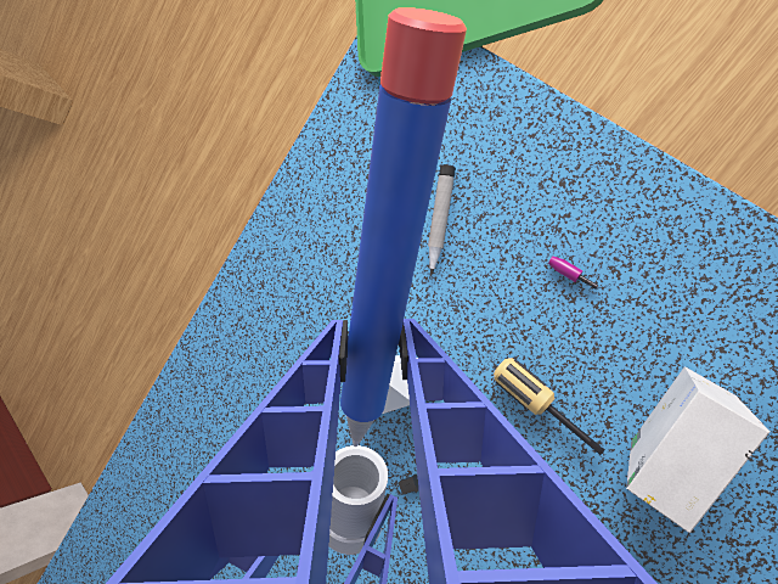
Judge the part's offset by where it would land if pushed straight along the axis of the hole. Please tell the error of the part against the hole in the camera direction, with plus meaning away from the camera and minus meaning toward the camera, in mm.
-1.4 mm
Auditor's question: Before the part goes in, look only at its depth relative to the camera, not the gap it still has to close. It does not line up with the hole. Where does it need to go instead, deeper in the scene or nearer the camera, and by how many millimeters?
Deeper in the scene, 1.4 mm
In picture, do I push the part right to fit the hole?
Yes
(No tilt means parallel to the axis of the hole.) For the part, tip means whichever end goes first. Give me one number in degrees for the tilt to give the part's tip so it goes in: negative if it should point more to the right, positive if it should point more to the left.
-2°
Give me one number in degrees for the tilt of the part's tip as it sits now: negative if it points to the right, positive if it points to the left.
+2°
